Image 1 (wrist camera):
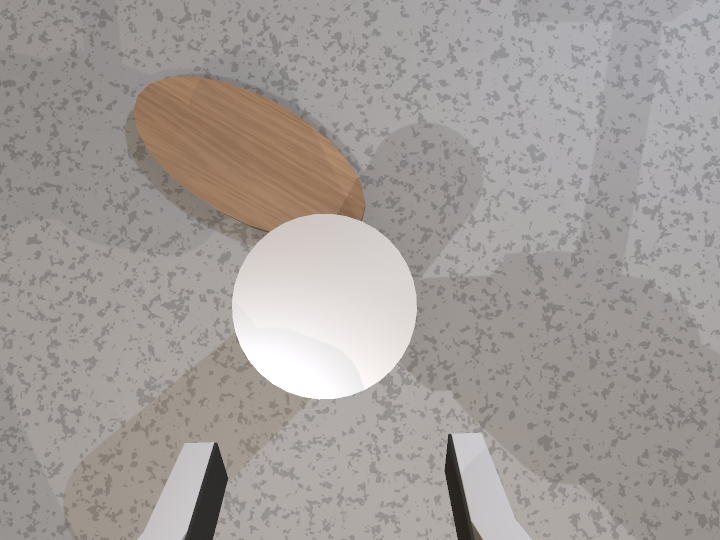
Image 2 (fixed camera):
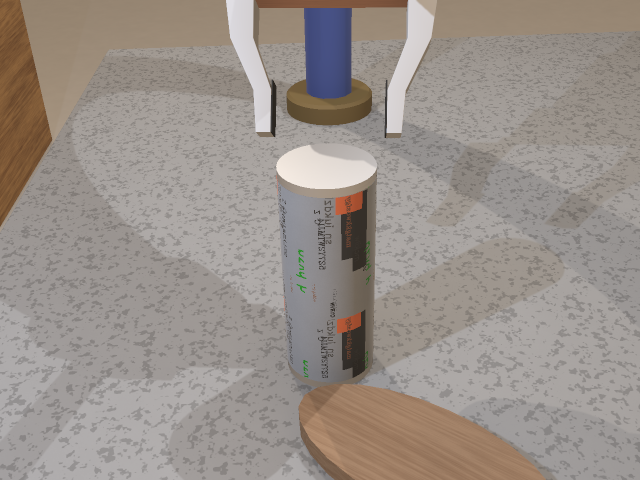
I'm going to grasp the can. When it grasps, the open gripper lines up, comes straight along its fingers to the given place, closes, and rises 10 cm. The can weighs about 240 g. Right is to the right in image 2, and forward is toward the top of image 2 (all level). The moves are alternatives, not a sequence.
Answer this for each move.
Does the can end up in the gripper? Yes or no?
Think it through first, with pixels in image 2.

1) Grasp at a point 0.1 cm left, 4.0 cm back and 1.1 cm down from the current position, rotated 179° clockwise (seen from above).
Open fingertips: (268, 185) and (387, 185)
Their height above the table: 12.0 cm
Way in: clear.
The fingers overlap it by 2.3 cm from their tips.
Width at the pads: 5.2 cm
Once gripped, the pads press on it head-on.
Weight: about 240 g
Center of mass: (328, 269)
The pads can hold that.
Answer: Yes

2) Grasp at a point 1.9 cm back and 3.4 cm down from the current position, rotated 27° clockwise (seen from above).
Open fingertips: (284, 190) and (379, 216)
Their height above the table: 9.7 cm
Way in: a finger hits the can at (375, 211).
Answer: No

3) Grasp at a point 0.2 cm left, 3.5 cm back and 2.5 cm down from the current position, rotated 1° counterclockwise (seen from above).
Open fingertips: (269, 202) and (384, 203)
Their height above the table: 10.6 cm
Way in: clear.
The fingers overlap it by 3.3 cm from their tips.
Width at the pads: 5.2 cm
Once gripped, the pads press on it about 5° from head-on.
Weight: about 240 g
Center of mass: (328, 269)
The pads can hold that.
Answer: Yes
